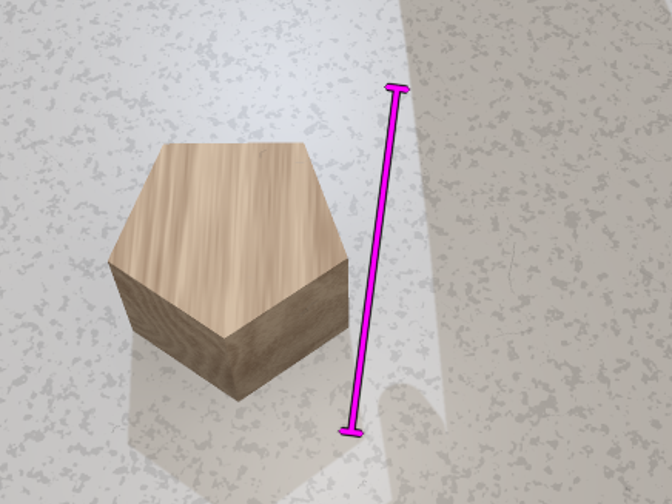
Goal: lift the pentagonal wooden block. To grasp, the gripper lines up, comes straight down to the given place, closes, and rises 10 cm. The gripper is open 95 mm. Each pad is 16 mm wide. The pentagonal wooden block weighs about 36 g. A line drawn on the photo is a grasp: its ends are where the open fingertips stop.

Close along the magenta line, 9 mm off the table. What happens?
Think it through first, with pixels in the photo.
Open fingertips: [351, 432] and [397, 88]
Way in: clear.
The fingers overlap it by 25 mm from their tips.
They only catch its edge, so the first finger pushes it aside.
Answer: A finger catches its edge, and pushes it aside.
